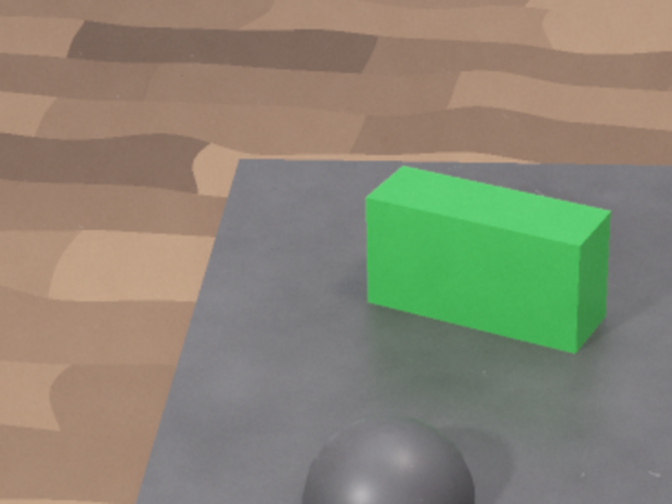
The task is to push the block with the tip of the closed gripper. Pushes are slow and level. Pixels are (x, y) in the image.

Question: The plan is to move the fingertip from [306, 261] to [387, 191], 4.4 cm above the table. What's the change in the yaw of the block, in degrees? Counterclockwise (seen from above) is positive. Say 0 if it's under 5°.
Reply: -21
